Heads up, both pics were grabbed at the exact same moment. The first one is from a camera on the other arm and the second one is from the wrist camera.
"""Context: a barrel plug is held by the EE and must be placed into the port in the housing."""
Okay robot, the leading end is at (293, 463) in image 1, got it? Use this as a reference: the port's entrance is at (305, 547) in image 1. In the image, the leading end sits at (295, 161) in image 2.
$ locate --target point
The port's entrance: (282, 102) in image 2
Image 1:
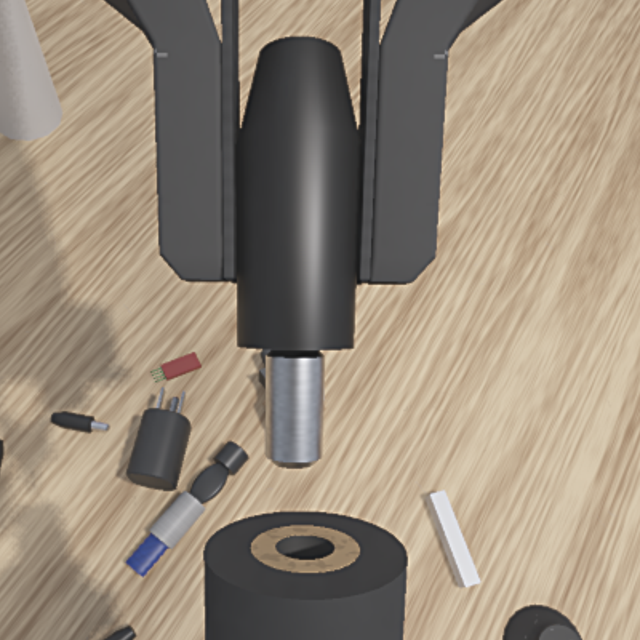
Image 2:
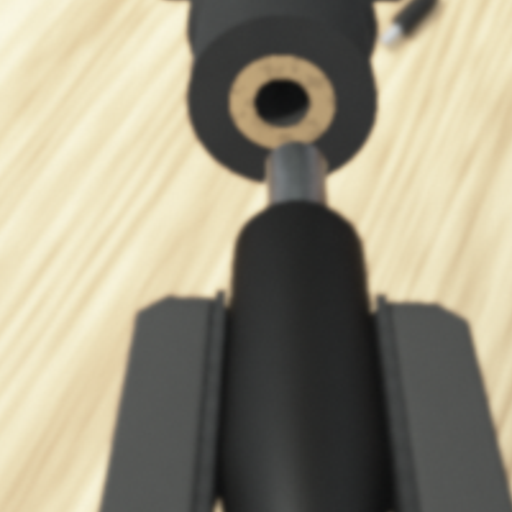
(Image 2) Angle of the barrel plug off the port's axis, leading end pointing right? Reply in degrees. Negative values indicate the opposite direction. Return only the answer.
0.0
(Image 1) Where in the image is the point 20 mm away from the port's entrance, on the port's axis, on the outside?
(309, 341)
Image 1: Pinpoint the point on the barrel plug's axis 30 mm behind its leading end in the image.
(299, 121)
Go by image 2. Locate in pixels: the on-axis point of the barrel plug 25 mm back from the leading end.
(303, 436)
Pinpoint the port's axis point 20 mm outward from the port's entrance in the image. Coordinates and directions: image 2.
(282, 262)
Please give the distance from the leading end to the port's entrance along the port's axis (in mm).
8.5 mm
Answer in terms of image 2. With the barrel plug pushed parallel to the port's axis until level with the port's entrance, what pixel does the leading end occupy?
(294, 102)
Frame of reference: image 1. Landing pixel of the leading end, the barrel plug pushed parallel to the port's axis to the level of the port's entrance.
(292, 546)
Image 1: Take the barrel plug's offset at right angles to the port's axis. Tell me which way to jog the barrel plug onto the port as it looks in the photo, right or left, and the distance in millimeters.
Right, 1.2 millimeters
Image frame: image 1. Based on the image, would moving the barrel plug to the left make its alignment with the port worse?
Yes
